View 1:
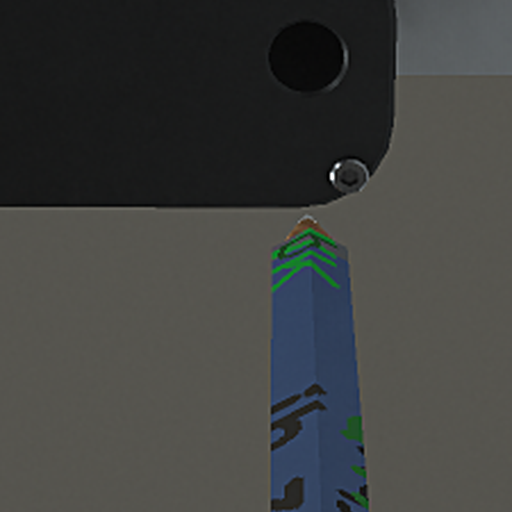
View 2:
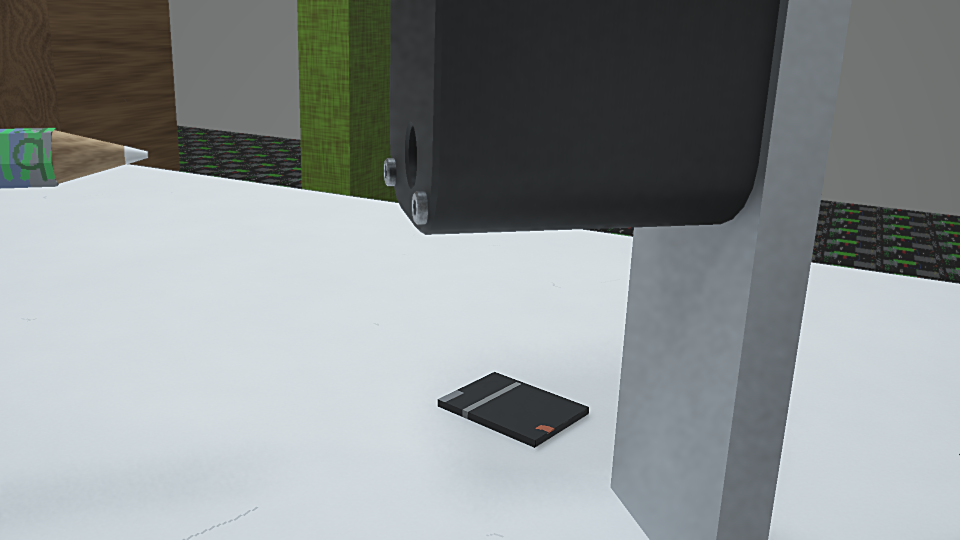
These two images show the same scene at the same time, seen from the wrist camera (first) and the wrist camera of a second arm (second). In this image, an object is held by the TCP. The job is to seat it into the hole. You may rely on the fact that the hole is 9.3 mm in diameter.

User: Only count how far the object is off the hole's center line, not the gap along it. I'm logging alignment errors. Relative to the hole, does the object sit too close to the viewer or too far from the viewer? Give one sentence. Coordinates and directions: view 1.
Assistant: It sits too far from the viewer.

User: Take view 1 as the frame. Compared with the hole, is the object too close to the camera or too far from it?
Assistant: Too far

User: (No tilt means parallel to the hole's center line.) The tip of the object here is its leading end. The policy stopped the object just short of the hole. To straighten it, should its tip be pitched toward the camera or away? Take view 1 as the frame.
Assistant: Its tip should be pitched toward the camera.

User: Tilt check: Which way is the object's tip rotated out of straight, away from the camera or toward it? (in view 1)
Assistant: The tip is rotated 2.7° away from the camera.
